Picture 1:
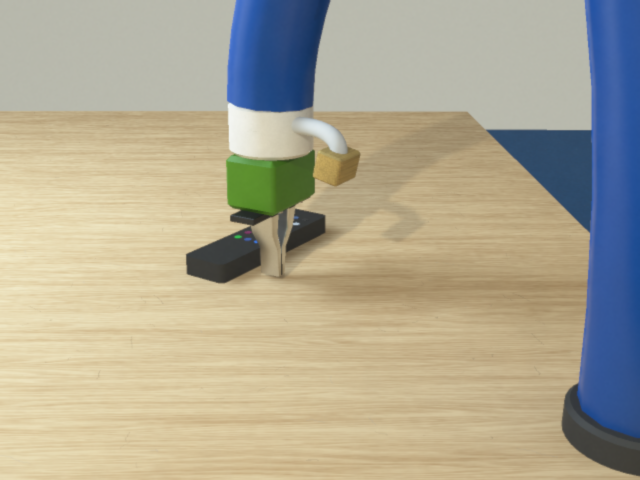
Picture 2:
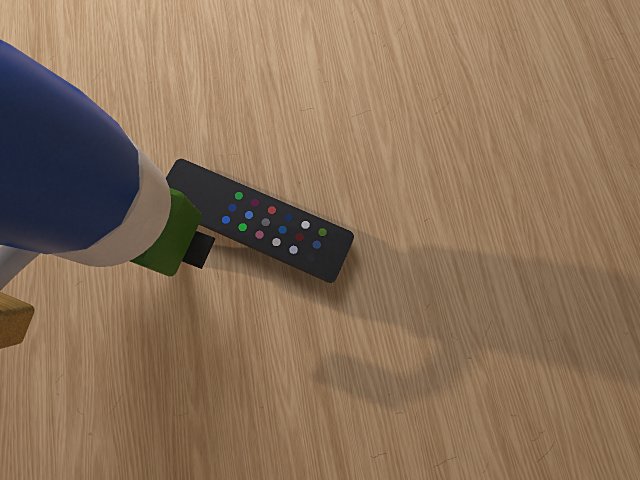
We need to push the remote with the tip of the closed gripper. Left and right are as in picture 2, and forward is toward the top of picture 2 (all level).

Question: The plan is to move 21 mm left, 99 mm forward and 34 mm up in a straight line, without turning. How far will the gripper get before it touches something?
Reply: About 25 mm
